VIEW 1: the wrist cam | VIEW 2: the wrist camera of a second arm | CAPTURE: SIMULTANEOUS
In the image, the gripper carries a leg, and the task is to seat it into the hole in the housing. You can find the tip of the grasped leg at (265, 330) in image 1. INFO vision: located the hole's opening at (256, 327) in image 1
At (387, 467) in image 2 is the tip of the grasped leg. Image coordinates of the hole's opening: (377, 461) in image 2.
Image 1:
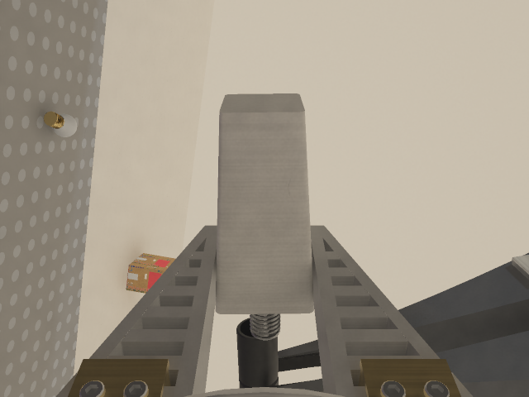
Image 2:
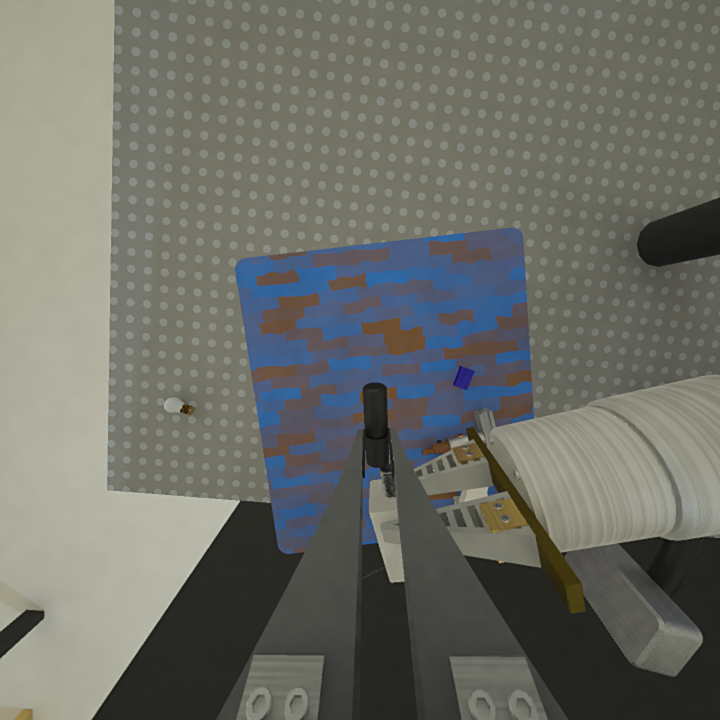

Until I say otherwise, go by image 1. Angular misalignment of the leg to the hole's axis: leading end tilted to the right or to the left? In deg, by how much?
left, 1 degree
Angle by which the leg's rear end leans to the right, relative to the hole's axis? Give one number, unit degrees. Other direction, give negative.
1
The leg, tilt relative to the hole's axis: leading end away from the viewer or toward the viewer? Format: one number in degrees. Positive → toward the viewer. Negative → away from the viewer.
-7
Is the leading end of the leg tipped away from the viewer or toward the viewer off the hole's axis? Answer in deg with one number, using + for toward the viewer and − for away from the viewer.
-7
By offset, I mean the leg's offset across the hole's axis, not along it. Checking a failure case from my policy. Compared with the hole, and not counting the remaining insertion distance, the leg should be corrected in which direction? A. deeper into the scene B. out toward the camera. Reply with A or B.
A
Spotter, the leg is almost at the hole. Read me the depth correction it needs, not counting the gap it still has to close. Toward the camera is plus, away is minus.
-6 mm
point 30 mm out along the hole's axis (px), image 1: (253, 245)
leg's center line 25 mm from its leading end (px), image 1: (264, 264)
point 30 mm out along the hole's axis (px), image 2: (379, 502)
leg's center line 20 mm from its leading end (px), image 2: (392, 496)
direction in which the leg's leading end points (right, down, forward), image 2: [-0.17, -0.96, -0.23]
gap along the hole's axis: 3 mm
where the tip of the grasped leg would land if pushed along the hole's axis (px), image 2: (387, 464)
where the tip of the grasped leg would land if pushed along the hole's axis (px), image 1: (265, 337)
